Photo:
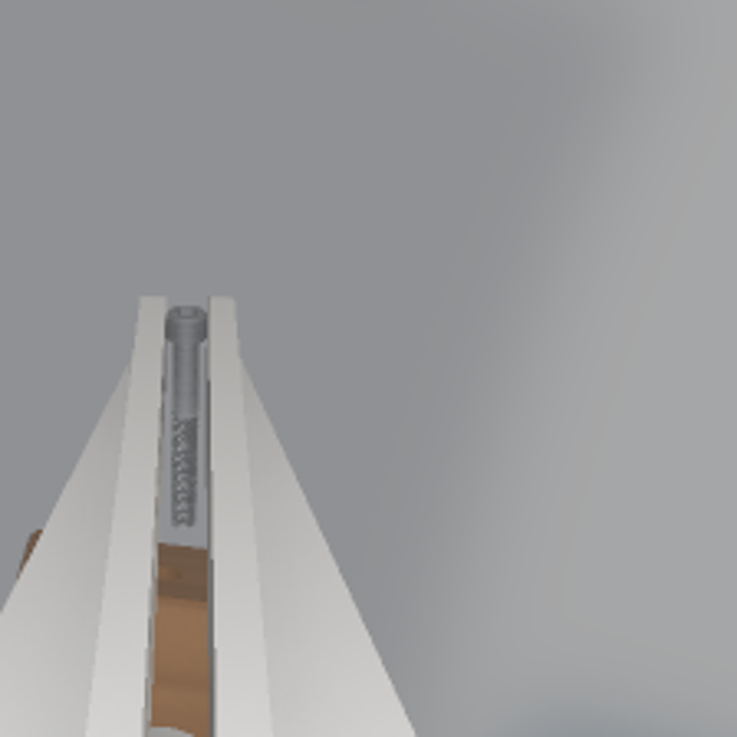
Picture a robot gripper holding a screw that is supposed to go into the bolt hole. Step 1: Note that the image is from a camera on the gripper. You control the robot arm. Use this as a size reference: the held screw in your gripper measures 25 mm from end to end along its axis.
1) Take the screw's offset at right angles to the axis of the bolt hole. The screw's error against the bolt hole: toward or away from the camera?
Toward
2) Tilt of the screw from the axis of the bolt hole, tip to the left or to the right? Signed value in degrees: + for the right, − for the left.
6
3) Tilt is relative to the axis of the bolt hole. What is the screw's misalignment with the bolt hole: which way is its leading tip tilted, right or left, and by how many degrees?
Right, 6 degrees
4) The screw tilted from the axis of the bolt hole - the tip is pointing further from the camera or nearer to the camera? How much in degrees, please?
further, 13°
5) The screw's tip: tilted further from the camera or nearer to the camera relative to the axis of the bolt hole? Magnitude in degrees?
further, 13°
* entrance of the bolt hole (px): (163, 573)
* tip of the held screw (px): (183, 522)
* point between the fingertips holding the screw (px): (186, 336)
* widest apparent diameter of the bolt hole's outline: 39 px
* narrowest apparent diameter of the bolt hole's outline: 13 px
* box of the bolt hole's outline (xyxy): [144, 566, 182, 580]
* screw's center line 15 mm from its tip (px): (185, 399)
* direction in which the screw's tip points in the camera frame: [-0.02, 0.98, 0.22]
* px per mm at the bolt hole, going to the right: 8.7
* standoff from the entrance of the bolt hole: 7.0 mm
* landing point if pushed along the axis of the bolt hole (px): (175, 584)
